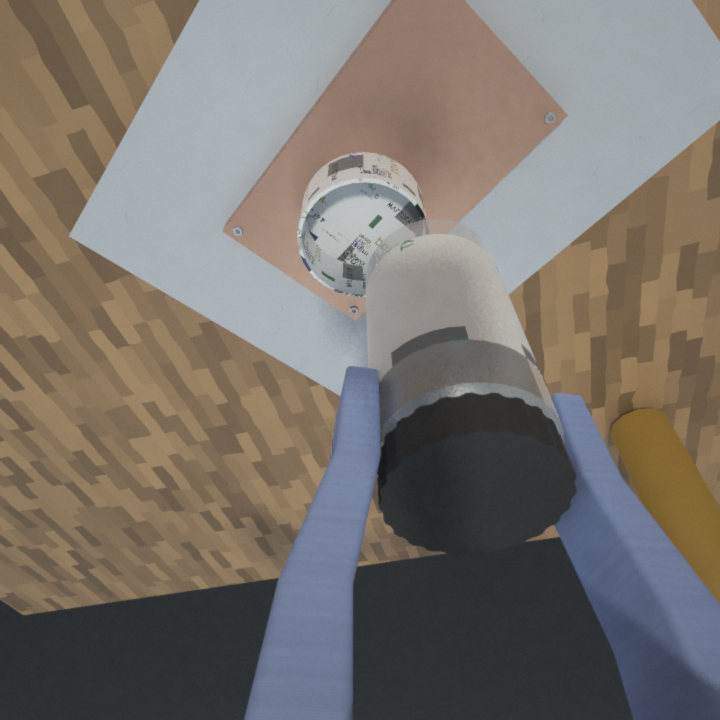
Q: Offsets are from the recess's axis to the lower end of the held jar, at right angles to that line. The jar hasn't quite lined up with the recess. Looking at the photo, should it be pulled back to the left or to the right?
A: It should be pulled back to the left.
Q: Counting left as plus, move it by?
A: 25 mm
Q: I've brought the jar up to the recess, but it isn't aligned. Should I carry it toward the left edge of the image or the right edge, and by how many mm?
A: The left edge, 25 mm
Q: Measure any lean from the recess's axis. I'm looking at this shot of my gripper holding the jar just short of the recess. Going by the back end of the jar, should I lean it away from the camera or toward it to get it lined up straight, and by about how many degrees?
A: Away from the camera, 2°
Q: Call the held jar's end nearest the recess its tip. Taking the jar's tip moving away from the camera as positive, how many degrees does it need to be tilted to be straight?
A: -2°
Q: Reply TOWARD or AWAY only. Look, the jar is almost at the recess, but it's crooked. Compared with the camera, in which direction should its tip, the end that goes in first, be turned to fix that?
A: TOWARD
